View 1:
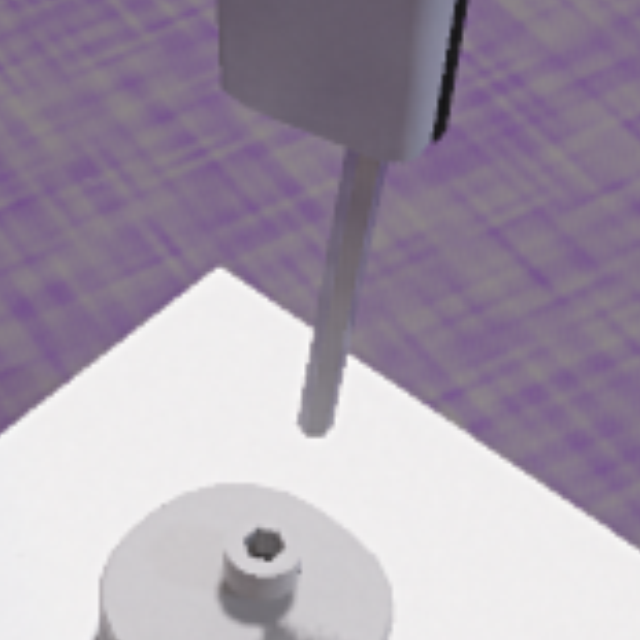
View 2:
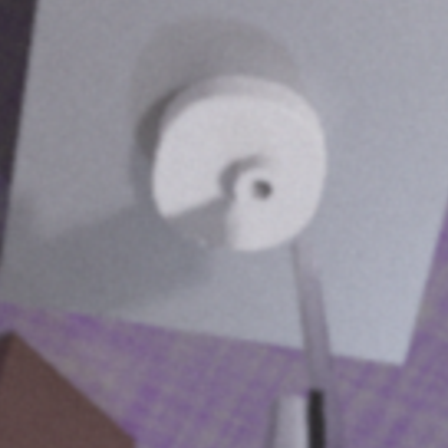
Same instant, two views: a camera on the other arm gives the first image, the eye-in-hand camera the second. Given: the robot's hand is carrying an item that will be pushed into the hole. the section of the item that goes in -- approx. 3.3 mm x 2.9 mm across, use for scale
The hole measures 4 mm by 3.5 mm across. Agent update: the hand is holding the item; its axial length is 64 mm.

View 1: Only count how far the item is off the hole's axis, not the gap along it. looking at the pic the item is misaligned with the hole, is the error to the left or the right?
to the right
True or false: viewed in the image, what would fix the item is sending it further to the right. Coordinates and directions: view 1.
False
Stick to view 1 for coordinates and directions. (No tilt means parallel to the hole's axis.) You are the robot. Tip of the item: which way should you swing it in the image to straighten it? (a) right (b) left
a
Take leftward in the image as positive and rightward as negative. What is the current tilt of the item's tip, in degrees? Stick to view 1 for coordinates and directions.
2°
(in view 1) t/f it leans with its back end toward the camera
false
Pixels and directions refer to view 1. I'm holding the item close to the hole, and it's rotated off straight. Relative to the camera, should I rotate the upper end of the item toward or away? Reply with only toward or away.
toward
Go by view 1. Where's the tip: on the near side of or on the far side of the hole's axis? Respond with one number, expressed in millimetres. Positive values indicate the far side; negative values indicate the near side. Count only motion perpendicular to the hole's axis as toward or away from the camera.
+4.9
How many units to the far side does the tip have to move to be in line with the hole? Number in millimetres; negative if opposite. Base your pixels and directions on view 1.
-4.9
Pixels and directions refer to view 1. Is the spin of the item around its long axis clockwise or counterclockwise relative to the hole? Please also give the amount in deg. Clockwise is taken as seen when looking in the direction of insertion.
Unclear from this view: probably between 16° clockwise and 17° counterclockwise. I'd look again from closer, or from another side.
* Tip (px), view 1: (314, 427)
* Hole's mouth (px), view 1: (264, 544)
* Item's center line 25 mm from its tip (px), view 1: (356, 210)
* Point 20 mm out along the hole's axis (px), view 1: (278, 403)
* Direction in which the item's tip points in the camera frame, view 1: [0.01, 0.58, 0.82]
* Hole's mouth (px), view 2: (260, 190)
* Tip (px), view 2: (302, 245)
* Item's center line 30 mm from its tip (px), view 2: (327, 415)
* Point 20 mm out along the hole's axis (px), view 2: (260, 280)
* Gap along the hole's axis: 11.7 mm
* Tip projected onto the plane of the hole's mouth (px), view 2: (299, 195)
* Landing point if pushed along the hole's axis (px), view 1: (303, 506)
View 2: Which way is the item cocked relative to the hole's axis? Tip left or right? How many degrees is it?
Left, 4°
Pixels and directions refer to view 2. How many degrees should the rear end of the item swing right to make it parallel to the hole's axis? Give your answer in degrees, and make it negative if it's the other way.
-4
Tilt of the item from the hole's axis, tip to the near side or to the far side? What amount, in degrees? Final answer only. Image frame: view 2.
Near side, 1°
